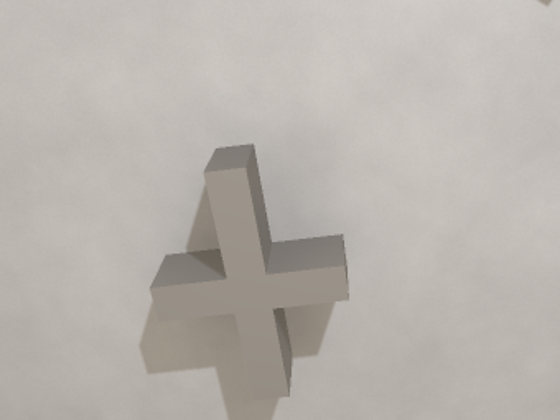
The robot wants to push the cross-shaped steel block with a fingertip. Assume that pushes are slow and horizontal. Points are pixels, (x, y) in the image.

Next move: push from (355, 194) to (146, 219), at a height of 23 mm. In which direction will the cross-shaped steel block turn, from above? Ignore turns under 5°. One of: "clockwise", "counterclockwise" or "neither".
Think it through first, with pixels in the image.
In the image, it goes mostly left.
The center of mass is at (253, 276). Projected to the push's height, it's at (252, 282).
The push's line passes above the center of mass.
Pushing left, above the center of mass, turns it counterclockwise.
Answer: counterclockwise
